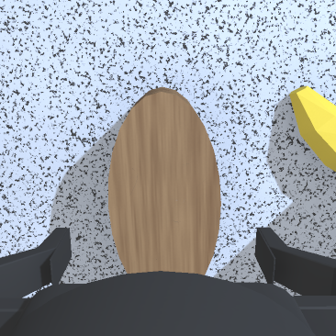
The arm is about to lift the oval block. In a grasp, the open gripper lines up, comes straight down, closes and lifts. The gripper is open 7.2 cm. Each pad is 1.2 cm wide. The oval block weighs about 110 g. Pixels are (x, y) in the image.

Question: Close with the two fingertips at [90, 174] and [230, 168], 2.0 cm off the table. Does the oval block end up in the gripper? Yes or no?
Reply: Yes
